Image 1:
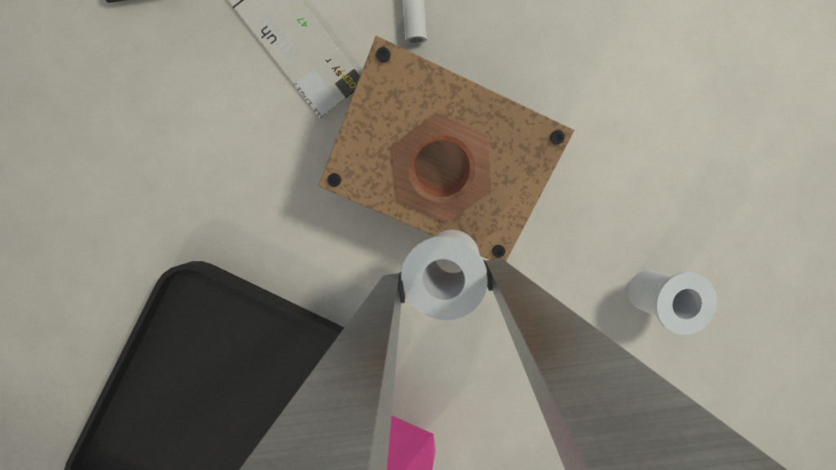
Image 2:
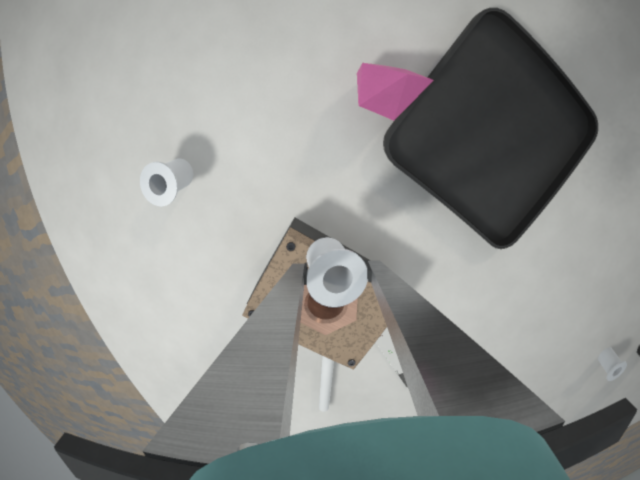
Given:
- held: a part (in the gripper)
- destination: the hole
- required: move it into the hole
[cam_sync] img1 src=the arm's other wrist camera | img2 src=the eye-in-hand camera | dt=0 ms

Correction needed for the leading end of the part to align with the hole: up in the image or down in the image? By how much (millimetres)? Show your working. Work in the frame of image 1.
Leading end at (452, 255), hole at (441, 169)
Gap along the axis ≈ 8.7 mm
Pushed straight in, it lands at (450, 249)
Its miss has a component of 80.2 px down in the image
Scale that way ≈ 2.3 px/mm
Offset = 80.2 / 2.3 = 34.9 mm
Answer: 34.9 mm up
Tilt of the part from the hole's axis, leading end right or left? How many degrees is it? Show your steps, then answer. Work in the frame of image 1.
Leading end at (452, 255)
30 mm back along its center line: (444, 278)
If it were straight, that would be at (458, 282)
The difference has a component of 14.4 px left
At about 2.86 px/mm, that's 14.4 / 2.86 = 5.0 mm
Its back end leans asin(5.0 / 30) = 10° that way, so its leading end points right
Answer: 10 deg right
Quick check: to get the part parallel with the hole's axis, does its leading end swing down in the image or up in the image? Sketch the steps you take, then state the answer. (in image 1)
Leading end at (452, 255)
30 mm back along its center line: (444, 278)
If it were straight, that would be at (458, 282)
The difference has a component of 3.4 px up in the image
At about 2.68 px/mm, that's 3.4 / 2.68 = 1.3 mm
Its back end leans asin(1.3 / 30) = 2° that way, so its leading end points down in the image
Answer: up
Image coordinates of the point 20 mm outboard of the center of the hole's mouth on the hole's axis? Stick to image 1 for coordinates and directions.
(444, 175)
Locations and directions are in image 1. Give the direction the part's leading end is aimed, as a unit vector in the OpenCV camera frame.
[0.17, -0.22, 0.96]
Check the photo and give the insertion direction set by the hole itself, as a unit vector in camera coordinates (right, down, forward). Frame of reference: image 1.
[0.00, -0.26, 0.96]
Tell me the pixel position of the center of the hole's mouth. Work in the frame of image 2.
(326, 304)
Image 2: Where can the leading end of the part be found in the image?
(326, 256)
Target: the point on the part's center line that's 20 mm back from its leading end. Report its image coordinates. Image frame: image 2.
(333, 270)
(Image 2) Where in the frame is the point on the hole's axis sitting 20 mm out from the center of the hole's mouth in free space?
(326, 320)
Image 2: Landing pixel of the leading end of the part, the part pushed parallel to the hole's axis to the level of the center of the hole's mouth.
(325, 251)
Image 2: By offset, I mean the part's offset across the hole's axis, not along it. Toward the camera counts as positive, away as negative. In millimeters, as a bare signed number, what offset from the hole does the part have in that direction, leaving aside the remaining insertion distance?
35.1
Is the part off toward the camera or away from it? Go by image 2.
toward
